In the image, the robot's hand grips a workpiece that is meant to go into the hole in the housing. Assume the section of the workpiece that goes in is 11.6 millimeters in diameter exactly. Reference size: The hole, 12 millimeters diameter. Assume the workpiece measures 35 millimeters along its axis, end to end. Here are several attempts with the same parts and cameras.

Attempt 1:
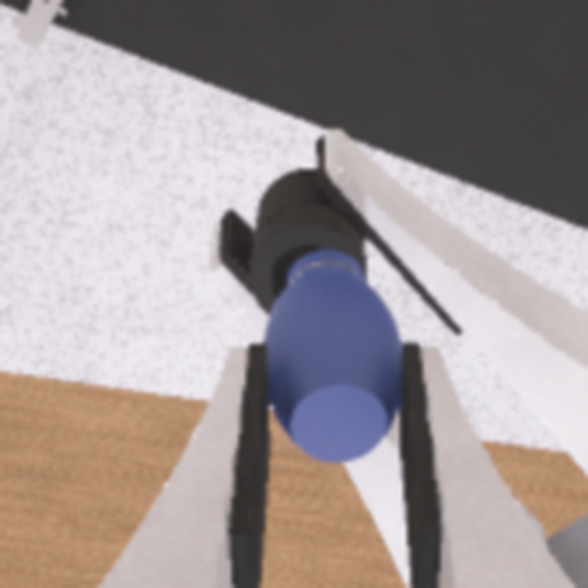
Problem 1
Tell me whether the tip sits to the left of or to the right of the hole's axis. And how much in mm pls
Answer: Right, 2.6 mm
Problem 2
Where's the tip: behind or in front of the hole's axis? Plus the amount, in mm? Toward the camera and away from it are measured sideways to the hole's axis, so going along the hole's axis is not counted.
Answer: In front, 4.3 mm
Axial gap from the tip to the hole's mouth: 9.2 mm

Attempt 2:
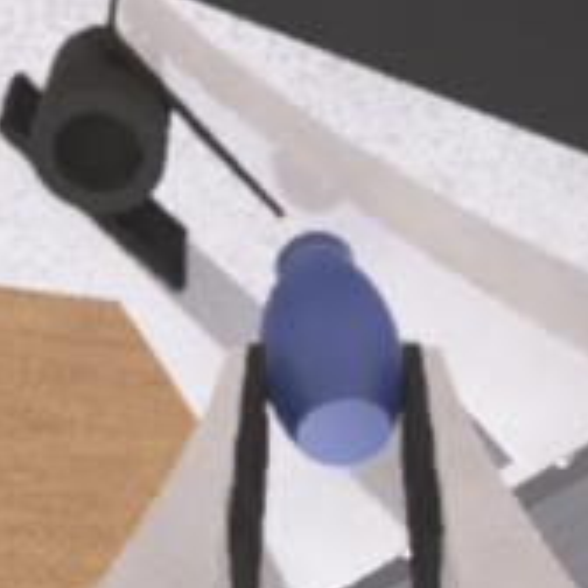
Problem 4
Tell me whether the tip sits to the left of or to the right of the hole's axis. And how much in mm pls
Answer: Right, 30.5 mm
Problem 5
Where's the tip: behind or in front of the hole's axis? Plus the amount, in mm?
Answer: Behind, 14.6 mm
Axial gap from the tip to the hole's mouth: 0.8 mm

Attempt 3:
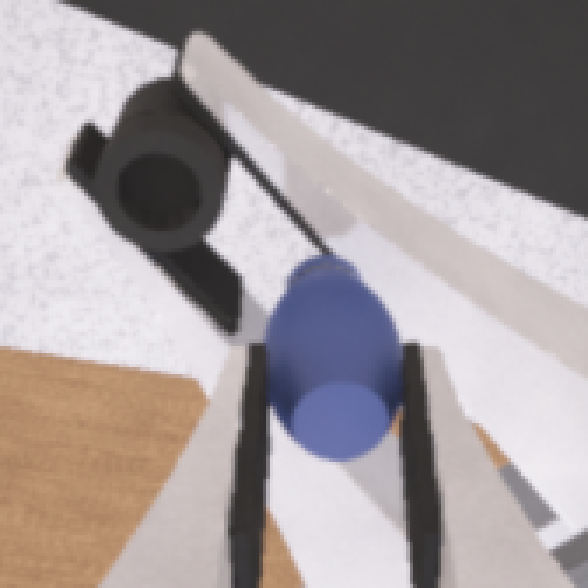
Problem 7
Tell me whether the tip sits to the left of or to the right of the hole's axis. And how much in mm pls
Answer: Right, 25.2 mm
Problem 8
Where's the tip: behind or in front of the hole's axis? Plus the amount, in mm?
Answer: Behind, 11.0 mm
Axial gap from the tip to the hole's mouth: 0.5 mm

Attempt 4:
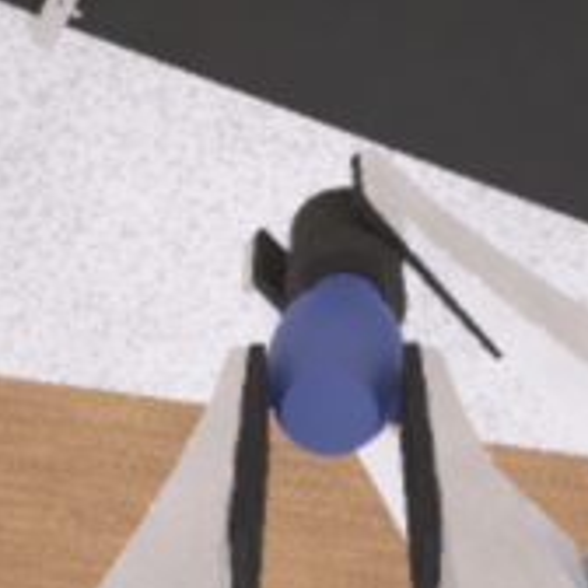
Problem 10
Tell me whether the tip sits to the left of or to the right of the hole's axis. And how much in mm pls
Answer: Left, 0.1 mm
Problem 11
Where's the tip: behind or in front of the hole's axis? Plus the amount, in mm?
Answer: 0.0 mm
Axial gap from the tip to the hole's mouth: 1.0 mm

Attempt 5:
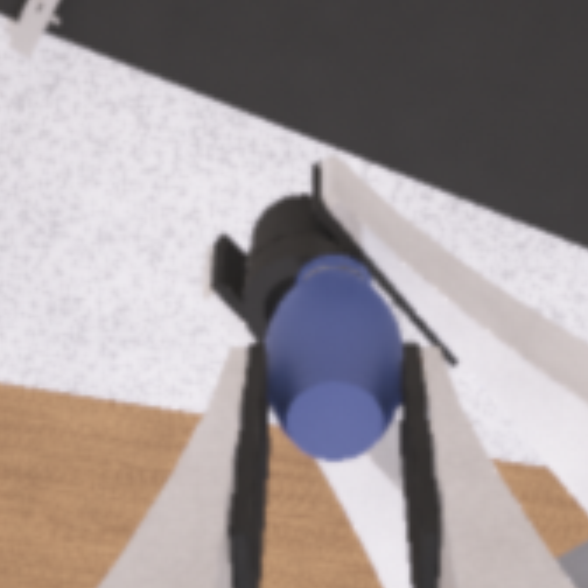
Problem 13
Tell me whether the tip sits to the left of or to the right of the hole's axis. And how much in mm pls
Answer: Right, 4.6 mm
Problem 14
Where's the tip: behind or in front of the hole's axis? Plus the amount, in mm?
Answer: In front, 5.3 mm
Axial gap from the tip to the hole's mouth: 2.9 mm

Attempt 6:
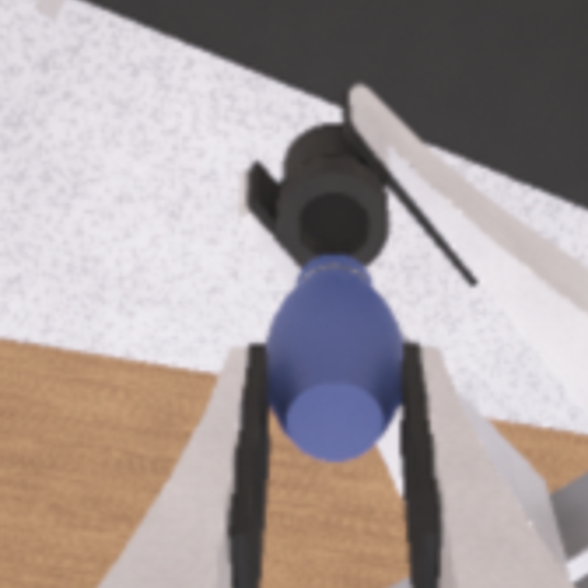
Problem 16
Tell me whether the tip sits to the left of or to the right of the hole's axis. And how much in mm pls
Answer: 0.0 mm
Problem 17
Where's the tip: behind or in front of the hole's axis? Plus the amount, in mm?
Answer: 0.0 mm
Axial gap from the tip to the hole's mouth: 21.1 mm

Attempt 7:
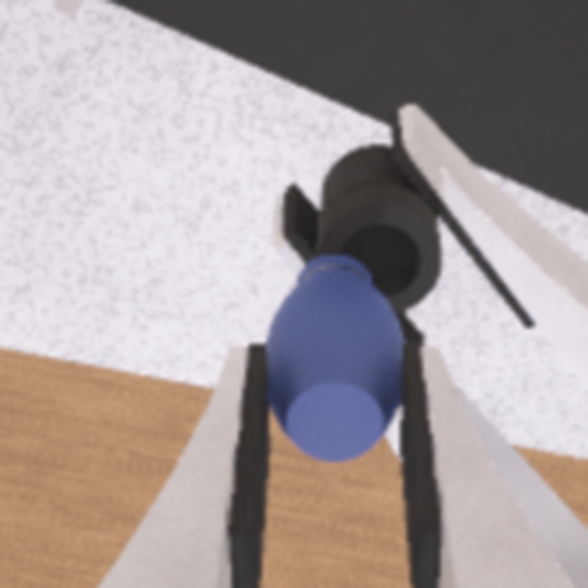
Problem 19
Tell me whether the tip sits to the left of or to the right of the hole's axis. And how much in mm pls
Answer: Left, 6.7 mm
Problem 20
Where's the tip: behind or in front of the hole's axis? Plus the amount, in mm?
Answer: Behind, 4.2 mm
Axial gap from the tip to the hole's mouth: 0.3 mm
